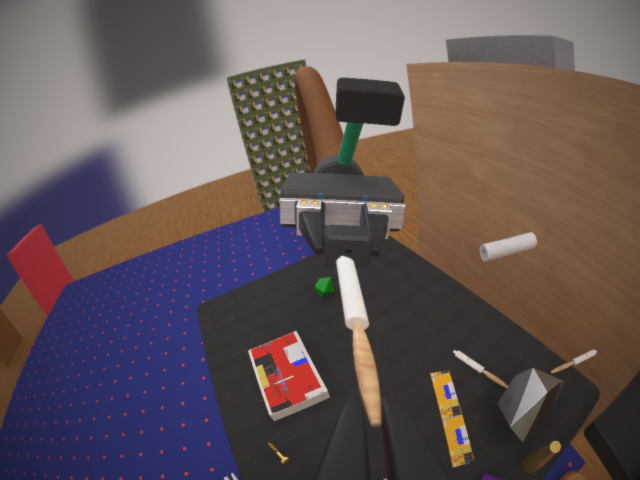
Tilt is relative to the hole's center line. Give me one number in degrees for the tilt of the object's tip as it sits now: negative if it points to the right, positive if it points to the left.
+3°
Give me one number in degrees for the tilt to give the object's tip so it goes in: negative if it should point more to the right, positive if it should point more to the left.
-3°
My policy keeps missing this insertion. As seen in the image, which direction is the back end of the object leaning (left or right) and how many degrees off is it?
Right, 3 degrees
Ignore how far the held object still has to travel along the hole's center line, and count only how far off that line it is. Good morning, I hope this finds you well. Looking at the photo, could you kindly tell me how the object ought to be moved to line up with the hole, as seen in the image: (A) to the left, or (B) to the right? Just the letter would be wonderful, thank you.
B
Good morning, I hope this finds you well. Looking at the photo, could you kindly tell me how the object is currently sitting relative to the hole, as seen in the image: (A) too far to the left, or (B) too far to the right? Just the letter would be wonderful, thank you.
A
